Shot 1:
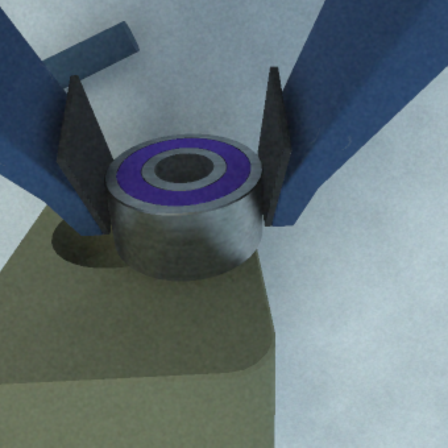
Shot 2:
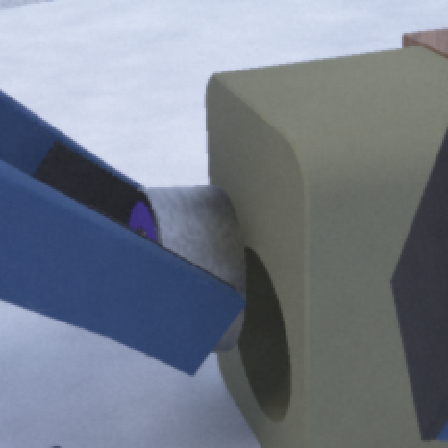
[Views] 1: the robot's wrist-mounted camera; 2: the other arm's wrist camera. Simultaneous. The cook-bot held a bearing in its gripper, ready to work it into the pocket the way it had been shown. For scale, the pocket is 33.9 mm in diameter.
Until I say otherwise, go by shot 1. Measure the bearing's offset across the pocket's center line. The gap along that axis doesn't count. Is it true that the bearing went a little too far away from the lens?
No
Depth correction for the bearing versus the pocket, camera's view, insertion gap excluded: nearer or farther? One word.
farther
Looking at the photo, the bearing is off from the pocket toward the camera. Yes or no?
Yes
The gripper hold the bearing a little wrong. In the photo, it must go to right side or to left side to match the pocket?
Left side
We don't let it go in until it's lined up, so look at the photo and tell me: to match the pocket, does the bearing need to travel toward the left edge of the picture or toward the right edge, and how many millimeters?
Toward the left edge, 15 mm
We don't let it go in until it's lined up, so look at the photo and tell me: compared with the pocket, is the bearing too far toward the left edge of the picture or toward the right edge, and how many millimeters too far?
Toward the right edge, 15 mm
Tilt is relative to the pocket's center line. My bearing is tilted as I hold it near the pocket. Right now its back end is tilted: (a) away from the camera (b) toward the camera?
b
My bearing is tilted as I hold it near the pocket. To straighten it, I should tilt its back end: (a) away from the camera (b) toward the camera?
a
